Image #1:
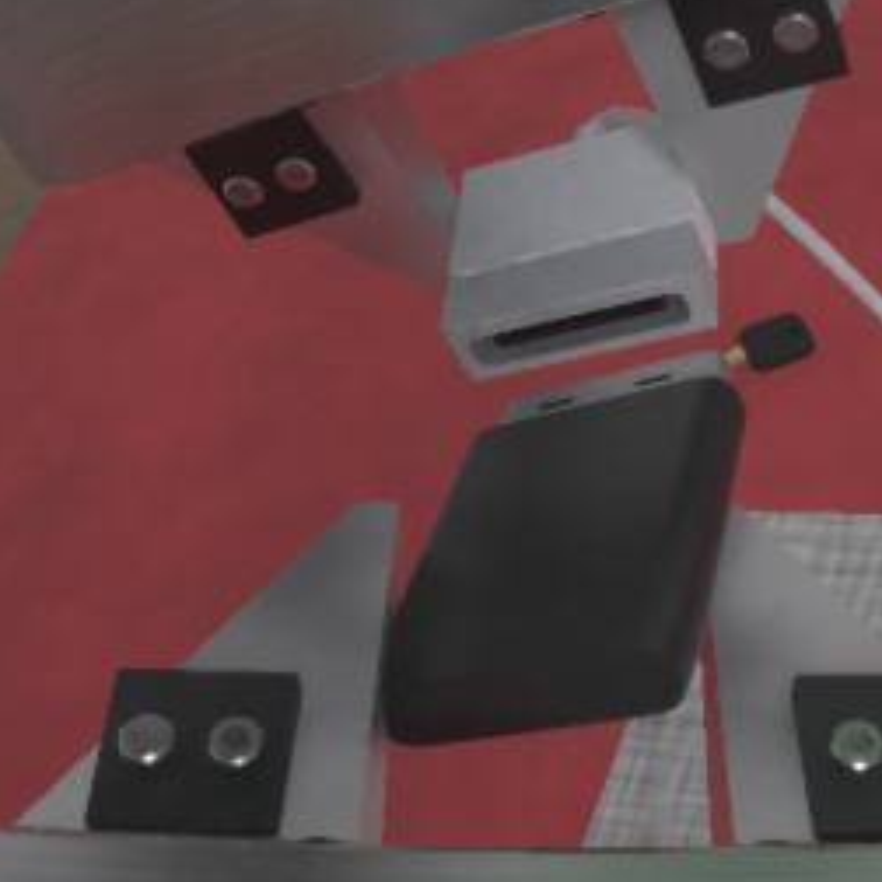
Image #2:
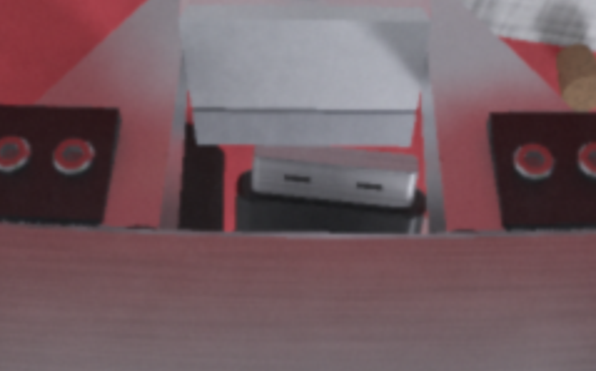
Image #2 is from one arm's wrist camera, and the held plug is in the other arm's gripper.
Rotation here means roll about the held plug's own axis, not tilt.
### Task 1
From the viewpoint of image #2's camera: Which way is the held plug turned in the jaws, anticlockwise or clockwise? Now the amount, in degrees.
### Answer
25 deg clockwise
